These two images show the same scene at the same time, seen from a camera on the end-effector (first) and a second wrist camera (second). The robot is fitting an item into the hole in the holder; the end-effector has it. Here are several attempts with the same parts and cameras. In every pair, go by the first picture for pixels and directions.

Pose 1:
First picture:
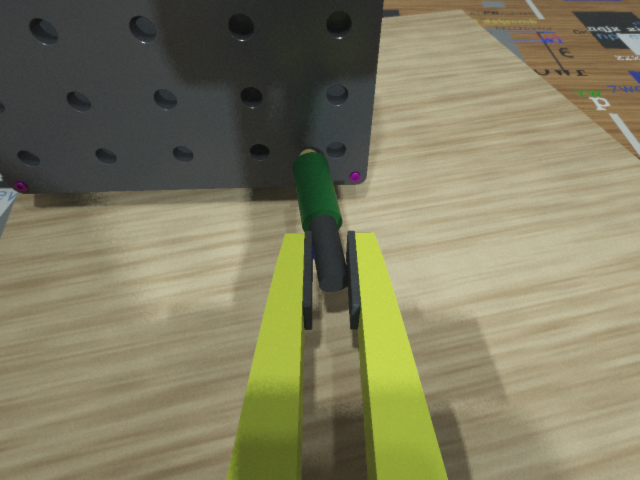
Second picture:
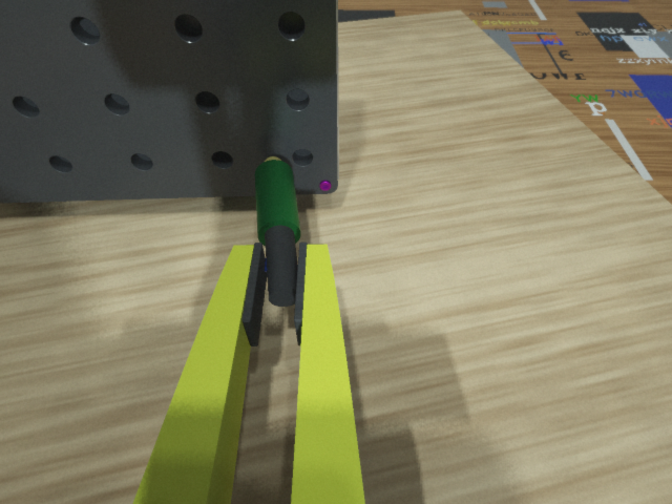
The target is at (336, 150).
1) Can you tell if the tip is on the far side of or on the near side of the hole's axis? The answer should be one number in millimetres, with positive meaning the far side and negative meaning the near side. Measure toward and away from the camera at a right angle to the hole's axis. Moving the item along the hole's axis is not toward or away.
+0.2
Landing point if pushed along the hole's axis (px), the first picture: (308, 152)

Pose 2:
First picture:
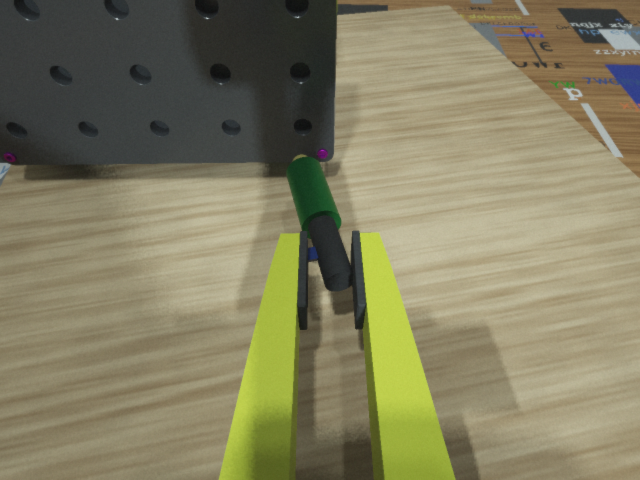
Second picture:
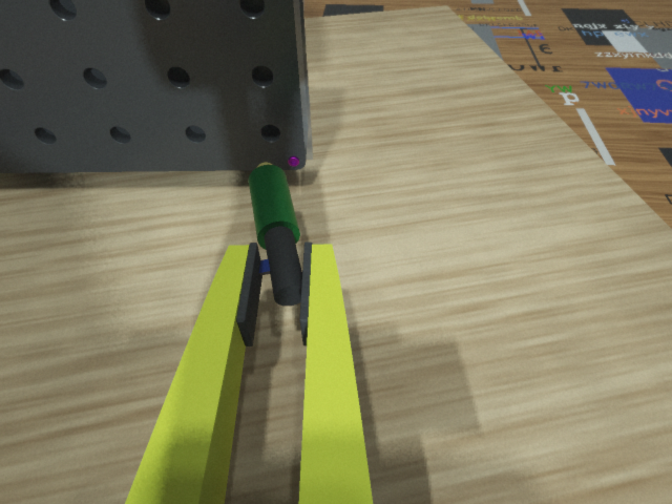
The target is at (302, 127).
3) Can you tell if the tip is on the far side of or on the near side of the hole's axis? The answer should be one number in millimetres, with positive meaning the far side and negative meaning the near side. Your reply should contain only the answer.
+3.6
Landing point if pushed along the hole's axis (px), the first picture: (302, 133)

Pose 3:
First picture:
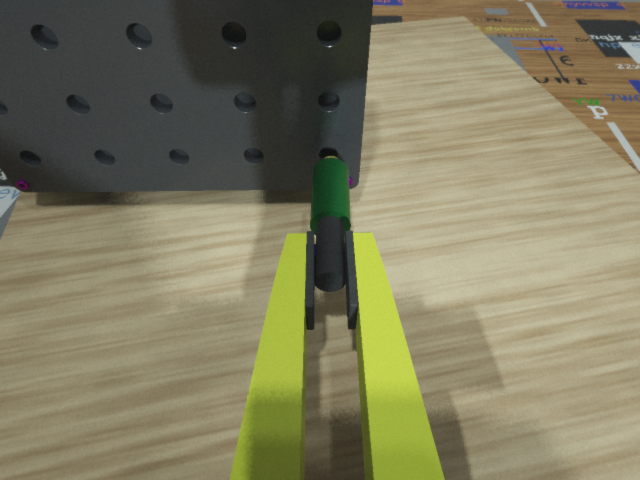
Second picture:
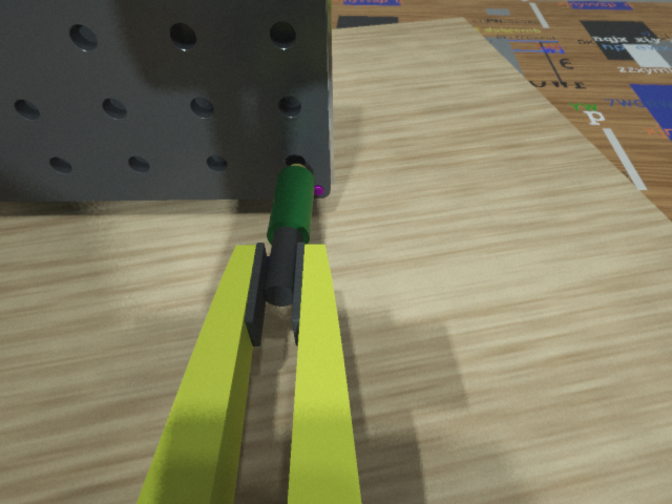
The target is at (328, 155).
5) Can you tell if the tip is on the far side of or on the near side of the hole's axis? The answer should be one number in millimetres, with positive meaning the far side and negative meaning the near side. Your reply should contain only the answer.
+1.2
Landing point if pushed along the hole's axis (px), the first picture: (330, 157)
